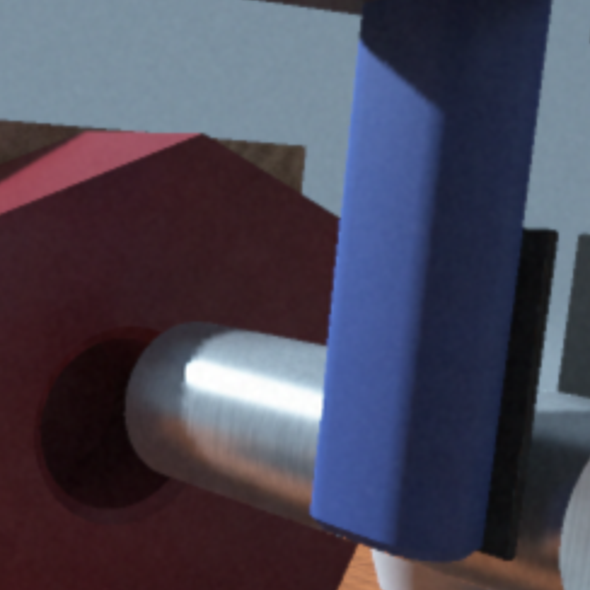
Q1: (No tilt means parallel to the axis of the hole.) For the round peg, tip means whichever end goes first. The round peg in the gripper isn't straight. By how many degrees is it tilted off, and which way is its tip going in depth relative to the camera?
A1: 5°, tip toward the camera

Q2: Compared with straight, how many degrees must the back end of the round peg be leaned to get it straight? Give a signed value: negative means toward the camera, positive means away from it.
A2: -5°

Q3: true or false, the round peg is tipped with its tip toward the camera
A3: true

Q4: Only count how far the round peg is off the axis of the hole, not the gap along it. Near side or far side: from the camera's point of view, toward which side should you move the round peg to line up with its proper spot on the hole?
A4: Far side

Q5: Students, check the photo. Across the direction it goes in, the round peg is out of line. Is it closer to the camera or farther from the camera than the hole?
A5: Closer

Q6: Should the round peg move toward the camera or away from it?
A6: away

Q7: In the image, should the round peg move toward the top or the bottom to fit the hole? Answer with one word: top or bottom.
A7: bottom

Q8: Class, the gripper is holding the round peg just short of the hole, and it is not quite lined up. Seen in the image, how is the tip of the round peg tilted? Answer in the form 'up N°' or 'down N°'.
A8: down 2°

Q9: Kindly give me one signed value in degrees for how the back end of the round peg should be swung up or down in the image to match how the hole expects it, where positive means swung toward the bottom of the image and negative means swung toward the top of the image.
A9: +2°

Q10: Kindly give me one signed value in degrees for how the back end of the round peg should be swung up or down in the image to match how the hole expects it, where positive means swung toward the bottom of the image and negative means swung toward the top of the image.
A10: +2°
